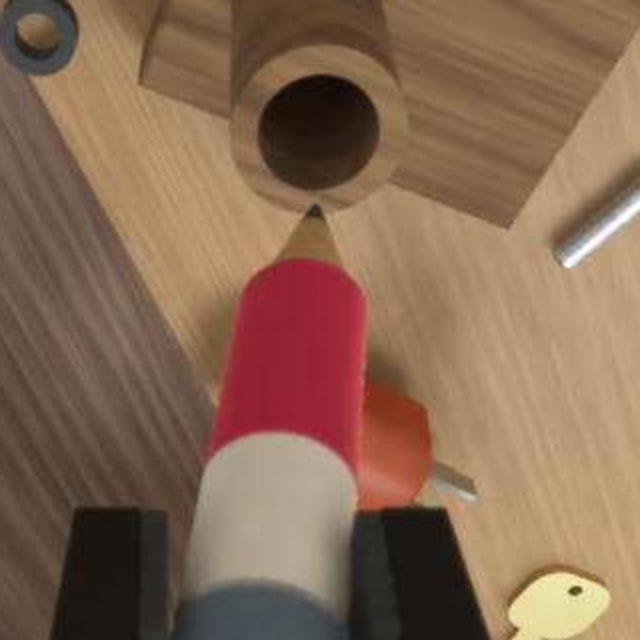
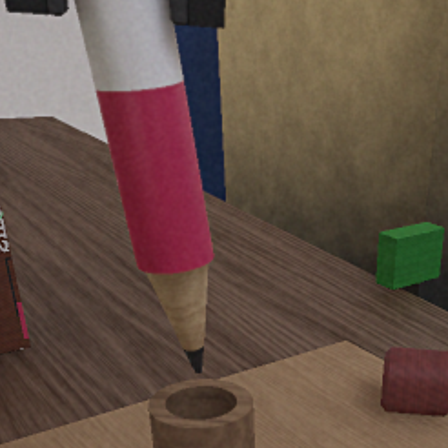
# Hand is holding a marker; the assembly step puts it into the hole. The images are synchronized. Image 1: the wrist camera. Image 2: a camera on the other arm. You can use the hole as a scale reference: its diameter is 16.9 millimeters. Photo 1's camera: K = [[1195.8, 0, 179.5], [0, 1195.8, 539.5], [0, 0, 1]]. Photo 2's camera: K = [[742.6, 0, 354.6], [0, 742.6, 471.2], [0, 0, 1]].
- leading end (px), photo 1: [315, 209]
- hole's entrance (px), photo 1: [318, 134]
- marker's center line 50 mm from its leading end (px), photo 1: [285, 443]
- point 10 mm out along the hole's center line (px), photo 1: [321, 168]
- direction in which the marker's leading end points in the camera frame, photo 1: [0.15, -0.69, 0.71]
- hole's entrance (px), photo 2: [201, 402]
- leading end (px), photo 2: [198, 371]
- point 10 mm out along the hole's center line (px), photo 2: [198, 363]
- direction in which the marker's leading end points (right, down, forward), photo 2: [0.06, 0.81, 0.58]
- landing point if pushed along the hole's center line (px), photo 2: [202, 413]
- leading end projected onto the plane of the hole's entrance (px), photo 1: [312, 172]
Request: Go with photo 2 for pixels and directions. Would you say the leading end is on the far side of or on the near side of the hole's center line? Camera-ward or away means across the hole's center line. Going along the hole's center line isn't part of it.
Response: near side
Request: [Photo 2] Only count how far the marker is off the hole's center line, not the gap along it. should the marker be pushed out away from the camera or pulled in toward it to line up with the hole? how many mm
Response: pushed out away from the camera, 5.6 mm
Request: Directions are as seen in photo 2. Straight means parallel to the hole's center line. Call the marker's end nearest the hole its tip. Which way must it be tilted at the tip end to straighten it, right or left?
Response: left
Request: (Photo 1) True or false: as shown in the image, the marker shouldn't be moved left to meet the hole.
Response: True
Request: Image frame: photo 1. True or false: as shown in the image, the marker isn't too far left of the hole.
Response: False
